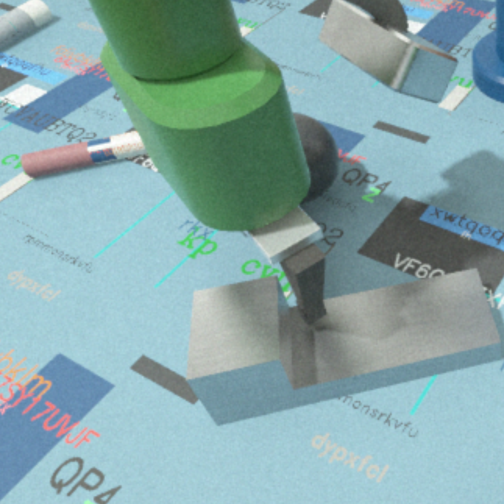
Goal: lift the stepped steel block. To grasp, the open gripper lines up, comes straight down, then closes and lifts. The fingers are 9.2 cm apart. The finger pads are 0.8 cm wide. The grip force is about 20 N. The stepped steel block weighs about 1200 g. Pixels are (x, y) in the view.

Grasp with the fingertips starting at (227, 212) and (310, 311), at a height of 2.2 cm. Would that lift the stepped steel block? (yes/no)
no
